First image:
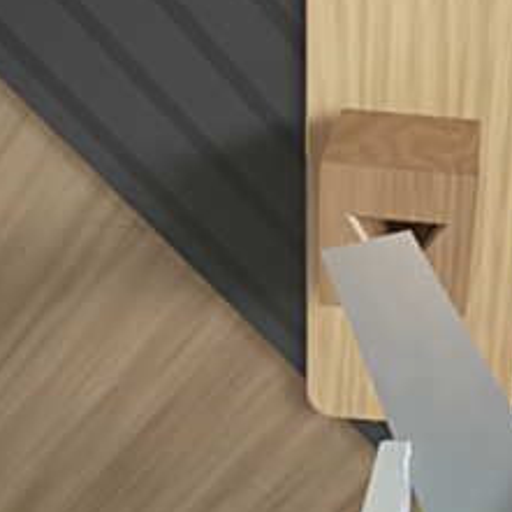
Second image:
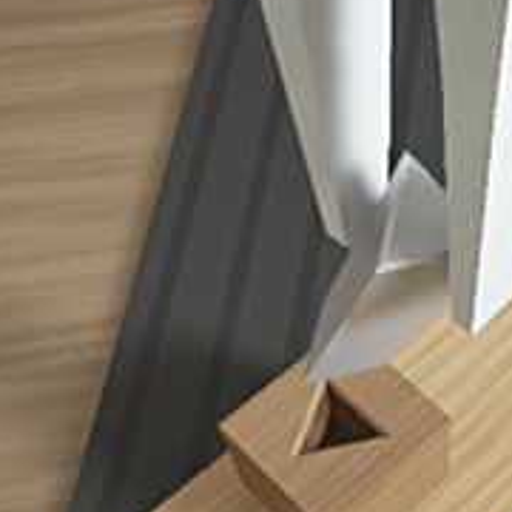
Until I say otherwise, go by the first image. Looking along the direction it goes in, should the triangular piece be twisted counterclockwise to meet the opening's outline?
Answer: No.
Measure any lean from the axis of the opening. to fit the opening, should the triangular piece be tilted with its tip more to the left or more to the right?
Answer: right
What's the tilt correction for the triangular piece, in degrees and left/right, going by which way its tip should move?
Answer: 23° right
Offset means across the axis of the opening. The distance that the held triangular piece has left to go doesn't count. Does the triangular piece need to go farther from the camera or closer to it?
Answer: Farther from the camera, by 5.3 mm.
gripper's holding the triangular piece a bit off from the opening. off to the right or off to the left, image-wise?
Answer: to the left
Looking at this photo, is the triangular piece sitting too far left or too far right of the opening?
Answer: It's sitting too far left.
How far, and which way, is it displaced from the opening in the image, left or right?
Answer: 5.0 mm left
